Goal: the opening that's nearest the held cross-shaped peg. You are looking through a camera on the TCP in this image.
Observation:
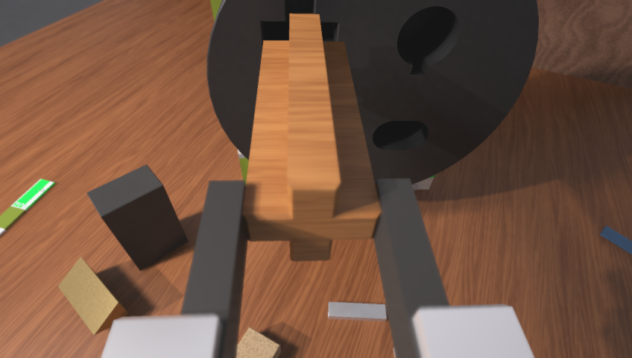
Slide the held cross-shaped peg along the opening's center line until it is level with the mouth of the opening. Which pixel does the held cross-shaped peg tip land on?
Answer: (303,36)
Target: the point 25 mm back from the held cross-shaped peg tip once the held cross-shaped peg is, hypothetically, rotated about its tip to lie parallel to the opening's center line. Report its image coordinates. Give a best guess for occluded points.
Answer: (305,80)
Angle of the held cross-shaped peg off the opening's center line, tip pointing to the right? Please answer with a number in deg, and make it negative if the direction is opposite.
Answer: 0
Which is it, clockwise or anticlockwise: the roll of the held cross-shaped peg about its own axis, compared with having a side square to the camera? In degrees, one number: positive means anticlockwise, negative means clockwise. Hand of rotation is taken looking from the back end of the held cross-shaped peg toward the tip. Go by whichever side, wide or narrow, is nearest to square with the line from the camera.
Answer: -3
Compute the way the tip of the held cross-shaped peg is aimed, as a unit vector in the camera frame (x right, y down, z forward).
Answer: [-0.05, -0.74, 0.67]
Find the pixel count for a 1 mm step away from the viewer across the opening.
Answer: 1.8
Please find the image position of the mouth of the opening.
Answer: (300,36)
